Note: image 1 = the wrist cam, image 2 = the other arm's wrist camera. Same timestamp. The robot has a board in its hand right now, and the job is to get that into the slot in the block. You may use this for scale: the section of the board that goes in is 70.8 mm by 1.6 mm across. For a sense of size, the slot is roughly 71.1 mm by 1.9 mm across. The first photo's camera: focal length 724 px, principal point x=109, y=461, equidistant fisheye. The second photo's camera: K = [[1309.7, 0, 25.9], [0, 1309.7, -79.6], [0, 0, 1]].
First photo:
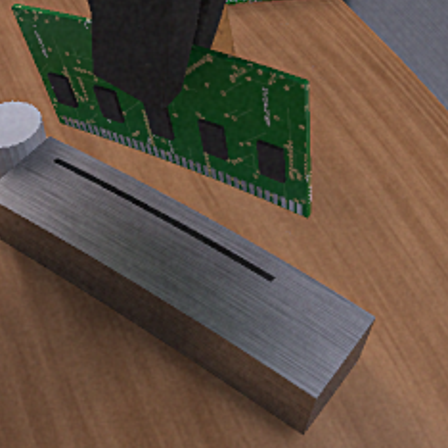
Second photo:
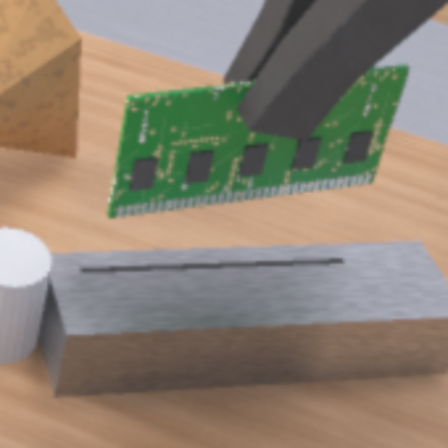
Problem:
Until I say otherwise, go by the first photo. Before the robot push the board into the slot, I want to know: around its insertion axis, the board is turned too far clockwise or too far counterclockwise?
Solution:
Too far counterclockwise
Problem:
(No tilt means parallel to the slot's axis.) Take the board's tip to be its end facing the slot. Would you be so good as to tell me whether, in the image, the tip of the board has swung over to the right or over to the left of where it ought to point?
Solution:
It has swung 8° over to the right.
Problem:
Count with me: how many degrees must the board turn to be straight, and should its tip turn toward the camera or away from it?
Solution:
2 degrees, toward the camera.
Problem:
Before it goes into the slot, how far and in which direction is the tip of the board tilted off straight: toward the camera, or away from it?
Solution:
2° away from the camera
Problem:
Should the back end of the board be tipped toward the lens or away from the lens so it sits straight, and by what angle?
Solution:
Away from the lens, 2°
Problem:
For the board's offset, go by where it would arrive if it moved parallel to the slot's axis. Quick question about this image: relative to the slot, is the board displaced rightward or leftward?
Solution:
It's displaced rightward.
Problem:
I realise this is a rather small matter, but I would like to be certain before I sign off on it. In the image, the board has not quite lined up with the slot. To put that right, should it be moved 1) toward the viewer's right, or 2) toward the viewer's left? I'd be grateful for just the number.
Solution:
2
